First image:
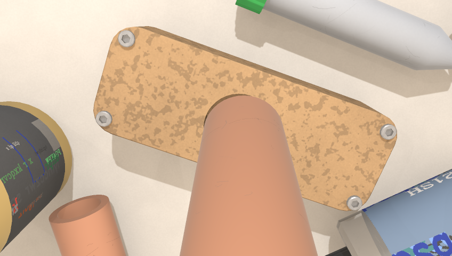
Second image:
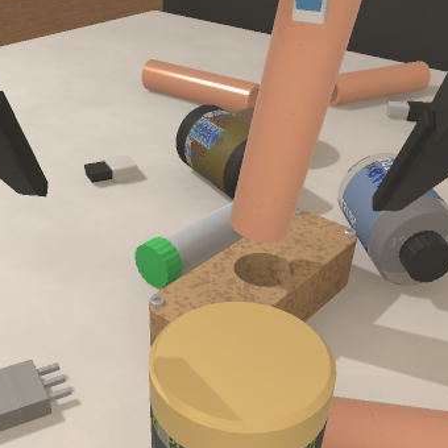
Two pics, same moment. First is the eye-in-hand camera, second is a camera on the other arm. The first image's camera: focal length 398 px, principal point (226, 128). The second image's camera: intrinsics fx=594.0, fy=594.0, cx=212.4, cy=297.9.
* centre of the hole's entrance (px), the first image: (238, 128)
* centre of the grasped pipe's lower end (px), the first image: (243, 133)
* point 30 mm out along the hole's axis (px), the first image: (241, 152)
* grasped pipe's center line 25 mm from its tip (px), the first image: (244, 169)
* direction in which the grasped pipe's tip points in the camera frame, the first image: [0.02, -0.40, 0.92]
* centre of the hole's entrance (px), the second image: (263, 269)
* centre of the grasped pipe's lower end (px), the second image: (259, 224)
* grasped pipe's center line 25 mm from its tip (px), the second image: (272, 175)
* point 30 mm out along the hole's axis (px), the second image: (269, 212)
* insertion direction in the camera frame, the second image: [-0.03, 0.79, 0.61]
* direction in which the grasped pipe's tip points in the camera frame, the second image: [-0.17, 0.74, 0.66]
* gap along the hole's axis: 22.5 mm
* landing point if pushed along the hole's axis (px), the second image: (255, 266)
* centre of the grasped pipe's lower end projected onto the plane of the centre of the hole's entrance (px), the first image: (240, 117)

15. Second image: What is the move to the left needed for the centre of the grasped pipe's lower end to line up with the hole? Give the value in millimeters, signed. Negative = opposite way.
-3.9

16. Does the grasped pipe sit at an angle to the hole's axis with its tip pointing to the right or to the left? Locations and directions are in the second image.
left

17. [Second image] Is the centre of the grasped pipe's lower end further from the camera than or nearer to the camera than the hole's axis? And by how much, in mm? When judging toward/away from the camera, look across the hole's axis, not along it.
1.9 mm further

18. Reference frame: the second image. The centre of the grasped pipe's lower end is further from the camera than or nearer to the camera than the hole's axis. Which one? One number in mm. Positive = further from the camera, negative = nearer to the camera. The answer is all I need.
1.9

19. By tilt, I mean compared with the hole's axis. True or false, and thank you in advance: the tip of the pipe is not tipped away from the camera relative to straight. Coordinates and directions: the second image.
False

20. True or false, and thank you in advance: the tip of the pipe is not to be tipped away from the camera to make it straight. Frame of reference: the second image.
True

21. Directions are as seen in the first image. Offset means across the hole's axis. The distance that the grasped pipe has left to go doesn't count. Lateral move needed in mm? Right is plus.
-0.9 mm

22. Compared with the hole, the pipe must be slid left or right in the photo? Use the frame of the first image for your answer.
Left

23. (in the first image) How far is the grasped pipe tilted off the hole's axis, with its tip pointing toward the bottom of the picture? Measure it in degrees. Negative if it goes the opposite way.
-9

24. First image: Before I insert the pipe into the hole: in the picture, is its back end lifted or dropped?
Dropped
